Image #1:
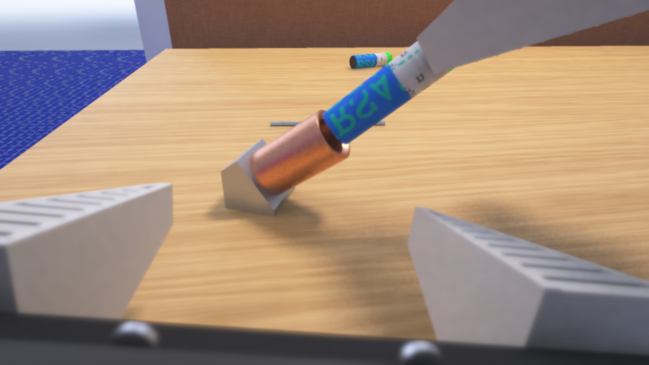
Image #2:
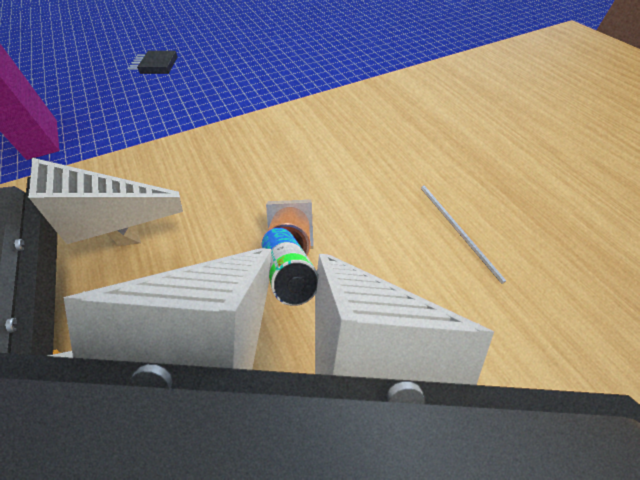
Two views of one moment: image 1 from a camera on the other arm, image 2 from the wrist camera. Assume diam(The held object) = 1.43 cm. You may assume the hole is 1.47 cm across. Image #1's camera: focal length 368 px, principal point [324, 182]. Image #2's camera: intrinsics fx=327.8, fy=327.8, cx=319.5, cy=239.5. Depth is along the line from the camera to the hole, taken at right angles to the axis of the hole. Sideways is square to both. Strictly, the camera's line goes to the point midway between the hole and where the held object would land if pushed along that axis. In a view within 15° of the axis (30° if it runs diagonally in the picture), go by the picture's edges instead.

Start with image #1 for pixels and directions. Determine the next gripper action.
Tilt the held object's back end 6° down in the image and 10° toward the camera, pivoting on its tip. Move the held object 1.4 mm down in the image and 3.9 mm away from the camera. Then slide it straight in.
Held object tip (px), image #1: [334, 129]
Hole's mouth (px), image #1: [334, 133]
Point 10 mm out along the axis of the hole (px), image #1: [356, 120]
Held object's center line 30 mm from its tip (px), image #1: [405, 77]
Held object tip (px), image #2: [278, 243]
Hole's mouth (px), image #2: [287, 245]
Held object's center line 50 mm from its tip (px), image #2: [296, 283]
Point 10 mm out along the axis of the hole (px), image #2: [285, 253]
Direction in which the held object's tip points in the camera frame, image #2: [-0.23, -0.22, 0.95]
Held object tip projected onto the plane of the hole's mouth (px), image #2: [278, 241]
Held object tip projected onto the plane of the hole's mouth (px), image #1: [329, 132]
